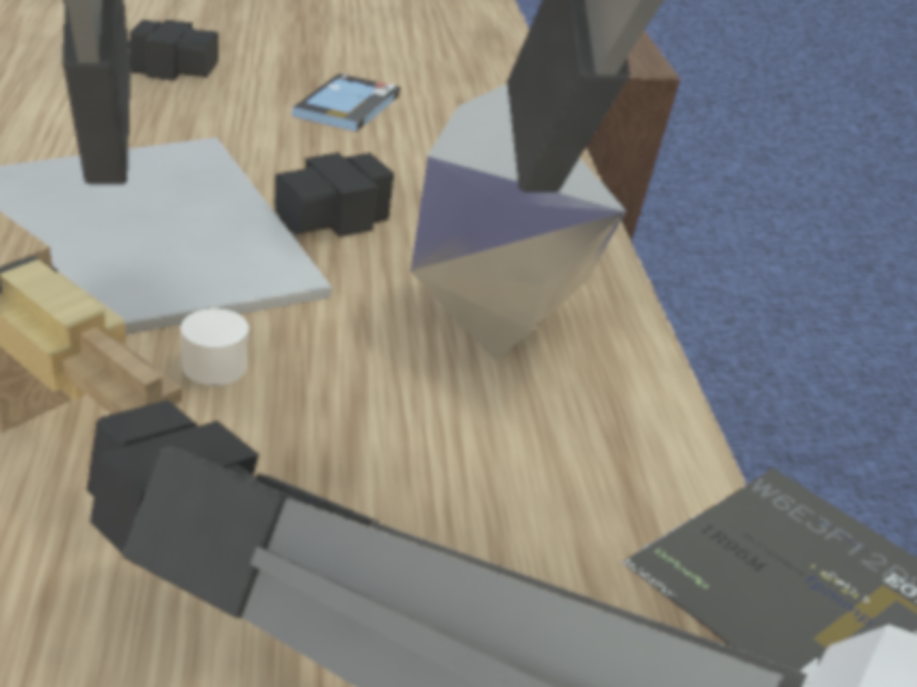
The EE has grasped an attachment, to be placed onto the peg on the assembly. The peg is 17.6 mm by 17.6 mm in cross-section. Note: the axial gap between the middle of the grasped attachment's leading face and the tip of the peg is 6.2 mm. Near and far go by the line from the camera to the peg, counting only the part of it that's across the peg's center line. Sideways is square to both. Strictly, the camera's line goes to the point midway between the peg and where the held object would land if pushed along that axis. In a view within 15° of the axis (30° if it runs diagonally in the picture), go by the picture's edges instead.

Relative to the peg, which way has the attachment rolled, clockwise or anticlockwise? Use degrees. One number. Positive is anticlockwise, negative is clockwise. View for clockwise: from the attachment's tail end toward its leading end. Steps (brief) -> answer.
Across its leading end, its midline runs from [90, 455] to [163, 435]
Matched to the peg, that would run from [89, 464] to [164, 426]
So it's rolled about 13° clockwise
So: -13
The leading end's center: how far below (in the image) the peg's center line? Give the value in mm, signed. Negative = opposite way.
+11.9
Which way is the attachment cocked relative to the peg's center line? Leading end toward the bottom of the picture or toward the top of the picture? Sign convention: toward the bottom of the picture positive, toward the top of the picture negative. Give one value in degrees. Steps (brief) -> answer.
Leading end at [127, 445]
10 mm back along its center line: [151, 466]
If it were straight, that would be at [151, 465]
The difference has a component of 0.9 px toward the bottom of the picture
At about 4.05 px/mm, that's 0.9 / 4.05 = 0.2 mm
Its tail end leans asin(0.2 / 10) = 1° that way, so its leading end points toward the top of the picture
So: -1
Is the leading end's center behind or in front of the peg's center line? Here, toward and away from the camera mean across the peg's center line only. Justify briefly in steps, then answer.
Leading end at [127, 445], peg at [155, 407]
Gap along the axis ≈ 6.2 mm
Pushed straight on, it lands at [113, 432]
Its miss has a component of 16.2 px toward the viewer
Scale that way ≈ 2.52 px/mm
Offset = 16.2 / 2.52 = 6.4 mm
So: In front
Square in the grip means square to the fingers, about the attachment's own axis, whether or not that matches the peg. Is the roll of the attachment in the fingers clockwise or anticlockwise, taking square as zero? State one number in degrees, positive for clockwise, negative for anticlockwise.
-28
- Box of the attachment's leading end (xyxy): [84, 397, 170, 493]
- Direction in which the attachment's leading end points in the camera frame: [-0.65, -0.53, 0.55]
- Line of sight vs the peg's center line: 50 degrees
